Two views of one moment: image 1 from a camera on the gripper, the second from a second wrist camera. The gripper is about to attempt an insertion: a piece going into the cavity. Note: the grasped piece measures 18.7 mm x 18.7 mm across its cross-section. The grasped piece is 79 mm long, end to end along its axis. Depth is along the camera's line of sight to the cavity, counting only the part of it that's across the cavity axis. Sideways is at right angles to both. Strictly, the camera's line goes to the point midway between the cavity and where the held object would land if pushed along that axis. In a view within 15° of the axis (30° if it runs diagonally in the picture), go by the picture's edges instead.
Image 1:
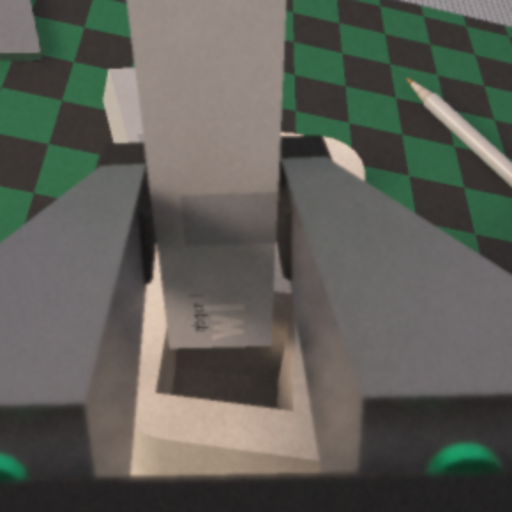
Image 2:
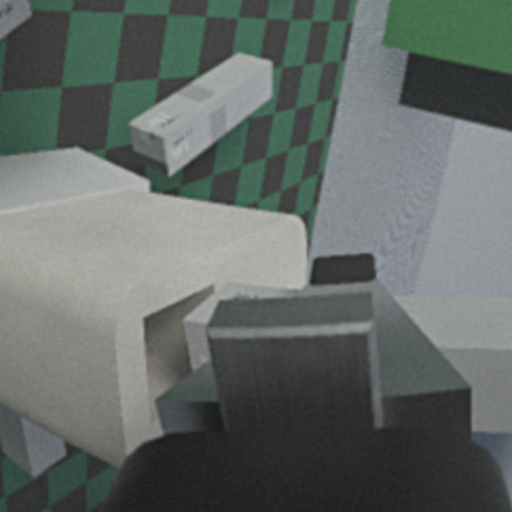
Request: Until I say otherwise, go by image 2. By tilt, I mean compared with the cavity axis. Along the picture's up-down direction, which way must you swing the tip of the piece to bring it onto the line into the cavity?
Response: Upward

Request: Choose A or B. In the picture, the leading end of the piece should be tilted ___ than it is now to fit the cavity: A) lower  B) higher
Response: B

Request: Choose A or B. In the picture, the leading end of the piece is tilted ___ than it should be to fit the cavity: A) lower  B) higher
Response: A

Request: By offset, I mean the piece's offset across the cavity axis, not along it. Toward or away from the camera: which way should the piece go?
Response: Toward the camera

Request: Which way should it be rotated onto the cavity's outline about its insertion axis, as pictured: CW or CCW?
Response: CW

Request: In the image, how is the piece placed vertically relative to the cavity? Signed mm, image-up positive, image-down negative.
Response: +4.8 mm

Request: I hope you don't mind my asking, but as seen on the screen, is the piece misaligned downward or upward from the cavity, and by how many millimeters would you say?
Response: Upward, 4.8 mm
